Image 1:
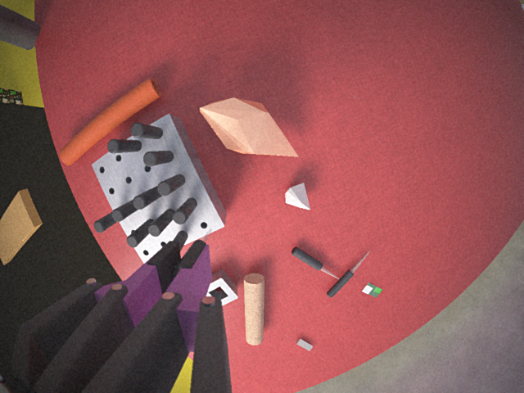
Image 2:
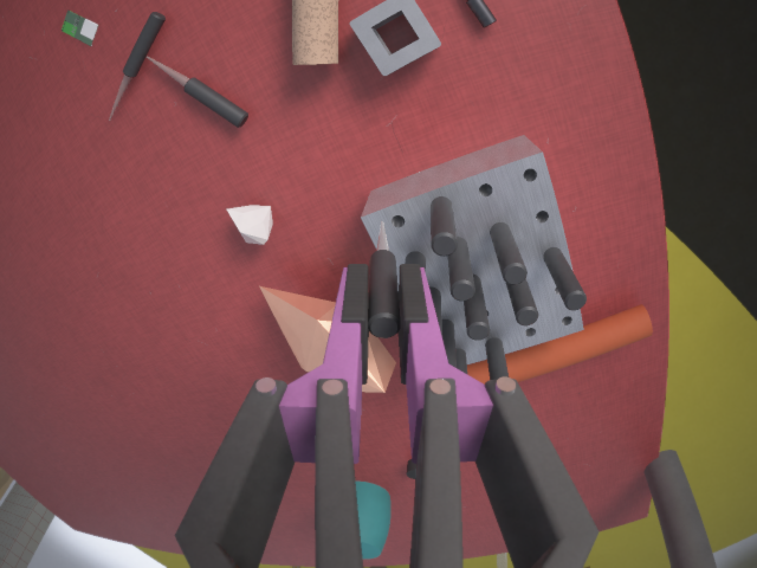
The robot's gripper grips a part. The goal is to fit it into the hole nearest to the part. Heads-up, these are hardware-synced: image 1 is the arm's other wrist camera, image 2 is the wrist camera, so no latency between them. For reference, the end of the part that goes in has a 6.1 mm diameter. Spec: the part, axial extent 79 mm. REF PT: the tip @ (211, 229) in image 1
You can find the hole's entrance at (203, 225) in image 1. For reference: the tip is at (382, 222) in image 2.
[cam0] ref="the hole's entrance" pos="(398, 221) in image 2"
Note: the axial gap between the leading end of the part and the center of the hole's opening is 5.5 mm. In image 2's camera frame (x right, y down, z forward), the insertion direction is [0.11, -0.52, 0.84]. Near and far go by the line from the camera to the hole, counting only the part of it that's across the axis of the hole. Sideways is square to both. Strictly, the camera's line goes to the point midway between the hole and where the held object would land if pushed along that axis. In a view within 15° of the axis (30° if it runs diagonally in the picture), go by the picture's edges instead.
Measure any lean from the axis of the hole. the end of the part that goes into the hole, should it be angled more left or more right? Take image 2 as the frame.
right
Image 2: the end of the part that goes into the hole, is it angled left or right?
left
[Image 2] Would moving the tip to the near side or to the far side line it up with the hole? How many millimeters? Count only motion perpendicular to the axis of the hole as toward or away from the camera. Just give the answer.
0 mm
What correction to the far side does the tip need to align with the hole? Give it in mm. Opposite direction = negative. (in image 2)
0
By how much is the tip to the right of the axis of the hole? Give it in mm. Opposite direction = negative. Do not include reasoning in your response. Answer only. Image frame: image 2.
-7
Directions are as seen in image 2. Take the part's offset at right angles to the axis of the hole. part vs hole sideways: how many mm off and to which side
7 mm, left
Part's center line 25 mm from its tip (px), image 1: (204, 240)
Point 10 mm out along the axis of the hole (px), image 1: (202, 229)
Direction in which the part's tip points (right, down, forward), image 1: [0.00, -0.20, 0.98]
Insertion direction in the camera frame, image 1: [-0.11, -0.21, 0.97]
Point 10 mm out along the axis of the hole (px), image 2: (396, 229)
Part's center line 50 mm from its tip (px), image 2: (383, 278)
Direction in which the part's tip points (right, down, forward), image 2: [0.00, -0.54, 0.84]
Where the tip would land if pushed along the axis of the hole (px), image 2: (383, 217)
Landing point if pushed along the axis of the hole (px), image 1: (212, 227)
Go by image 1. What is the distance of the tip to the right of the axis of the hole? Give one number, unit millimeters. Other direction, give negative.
7
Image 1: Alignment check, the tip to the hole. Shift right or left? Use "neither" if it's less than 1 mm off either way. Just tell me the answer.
Left
